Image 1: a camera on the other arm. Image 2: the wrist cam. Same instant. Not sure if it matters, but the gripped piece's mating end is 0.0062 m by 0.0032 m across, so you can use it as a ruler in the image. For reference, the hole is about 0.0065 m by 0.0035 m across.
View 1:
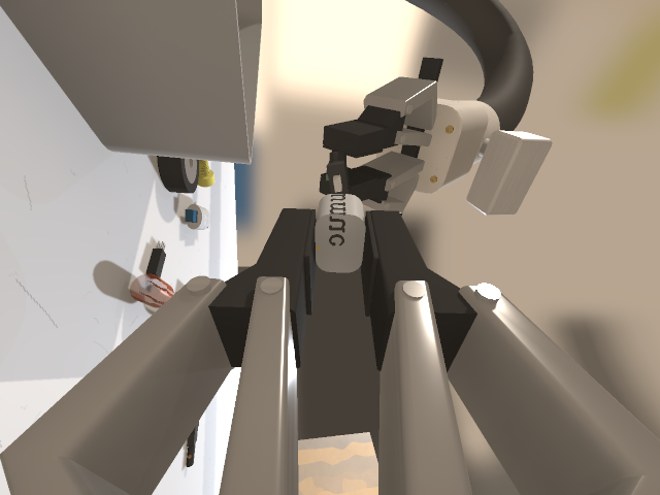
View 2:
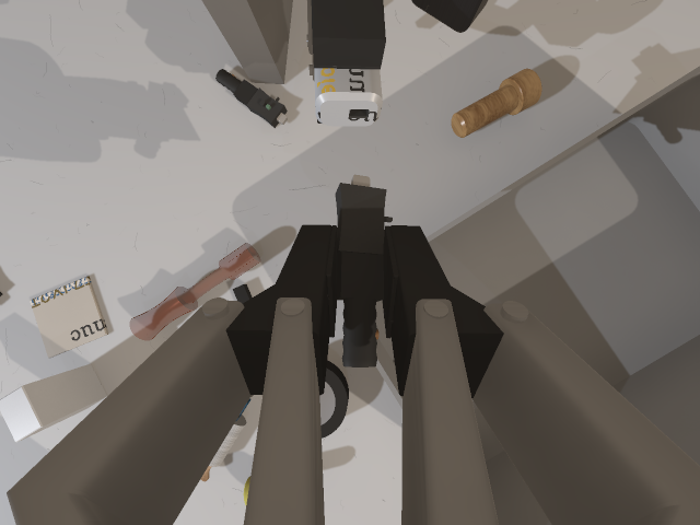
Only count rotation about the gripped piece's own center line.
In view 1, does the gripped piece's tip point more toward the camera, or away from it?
Toward
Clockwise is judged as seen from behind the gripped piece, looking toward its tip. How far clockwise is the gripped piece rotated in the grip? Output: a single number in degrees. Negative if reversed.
+15
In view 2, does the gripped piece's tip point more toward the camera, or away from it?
Away
